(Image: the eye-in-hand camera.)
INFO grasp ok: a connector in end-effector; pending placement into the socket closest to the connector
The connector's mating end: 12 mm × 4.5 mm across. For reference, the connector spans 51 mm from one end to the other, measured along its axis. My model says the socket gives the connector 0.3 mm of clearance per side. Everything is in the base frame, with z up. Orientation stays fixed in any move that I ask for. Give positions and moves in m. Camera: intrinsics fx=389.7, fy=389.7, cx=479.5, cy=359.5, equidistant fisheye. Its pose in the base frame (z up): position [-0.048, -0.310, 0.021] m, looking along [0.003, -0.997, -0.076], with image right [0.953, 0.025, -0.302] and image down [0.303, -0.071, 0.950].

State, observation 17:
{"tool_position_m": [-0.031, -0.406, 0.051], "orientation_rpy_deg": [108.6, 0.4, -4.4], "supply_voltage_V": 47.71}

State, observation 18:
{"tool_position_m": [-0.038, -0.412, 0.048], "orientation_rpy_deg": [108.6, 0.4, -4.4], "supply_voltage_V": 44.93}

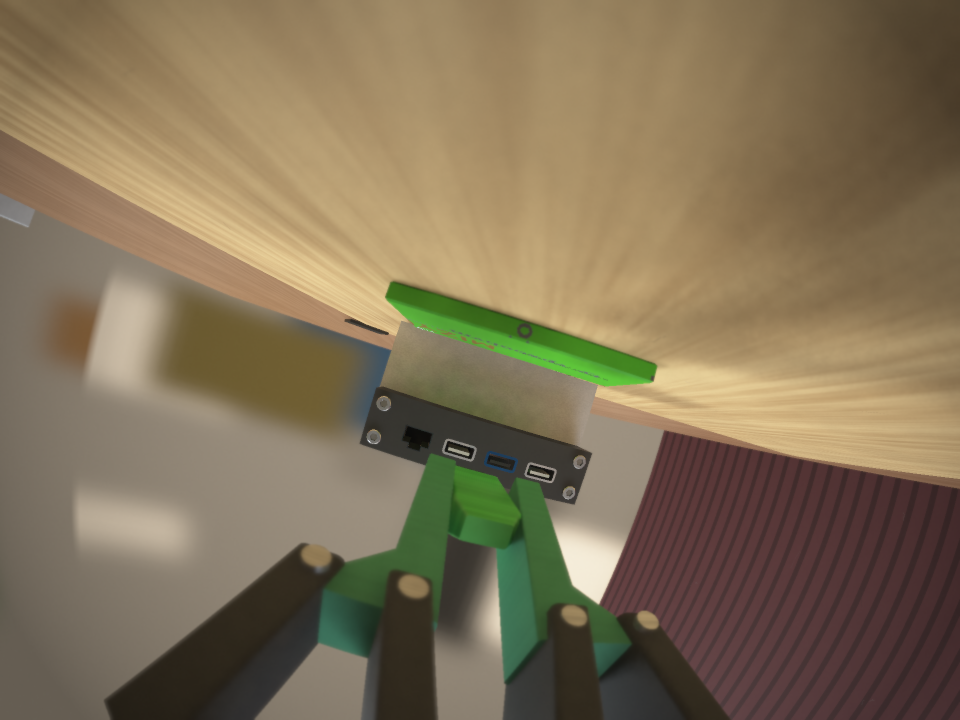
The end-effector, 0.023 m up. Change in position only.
[0.000, 0.000, 0.023]

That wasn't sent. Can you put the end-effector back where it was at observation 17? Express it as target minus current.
[0.007, 0.006, 0.003]

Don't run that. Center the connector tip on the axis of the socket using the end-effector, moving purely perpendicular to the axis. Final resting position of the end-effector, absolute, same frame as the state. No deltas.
[-0.038, -0.412, 0.048]
